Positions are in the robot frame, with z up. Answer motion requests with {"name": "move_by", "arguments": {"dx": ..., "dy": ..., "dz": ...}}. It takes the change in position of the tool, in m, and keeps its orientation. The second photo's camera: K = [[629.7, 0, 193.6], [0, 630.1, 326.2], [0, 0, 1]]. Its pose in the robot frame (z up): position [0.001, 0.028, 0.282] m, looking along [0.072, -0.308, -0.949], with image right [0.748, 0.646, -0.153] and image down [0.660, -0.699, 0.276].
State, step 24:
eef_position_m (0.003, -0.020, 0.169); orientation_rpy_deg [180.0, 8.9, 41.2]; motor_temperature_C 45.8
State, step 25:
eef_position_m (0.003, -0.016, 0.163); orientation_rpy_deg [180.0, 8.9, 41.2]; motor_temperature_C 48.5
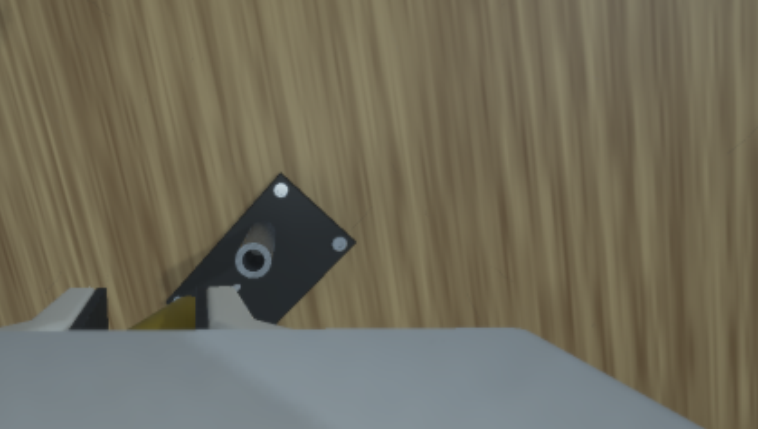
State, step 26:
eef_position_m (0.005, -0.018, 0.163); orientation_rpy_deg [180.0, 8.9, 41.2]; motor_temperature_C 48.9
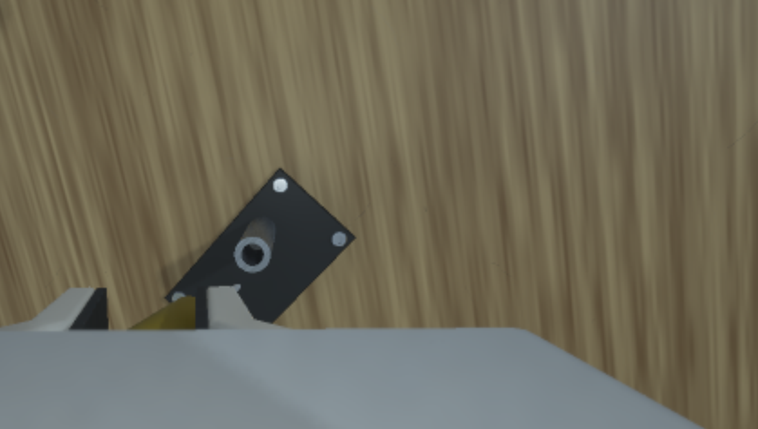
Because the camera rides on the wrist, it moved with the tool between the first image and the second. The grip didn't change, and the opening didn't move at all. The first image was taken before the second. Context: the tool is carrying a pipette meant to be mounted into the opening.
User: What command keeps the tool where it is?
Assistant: {"name": "move_by", "arguments": {"dx": 0.000, "dy": 0.000, "dz": 0.000}}
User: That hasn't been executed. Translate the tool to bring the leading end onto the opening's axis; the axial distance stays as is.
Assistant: {"name": "move_by", "arguments": {"dx": 0.001, "dy": -0.001, "dz": 0.000}}
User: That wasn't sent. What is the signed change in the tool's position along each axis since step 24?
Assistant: (0.002, 0.002, -0.006)
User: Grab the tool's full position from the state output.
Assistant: (0.005, -0.018, 0.163)
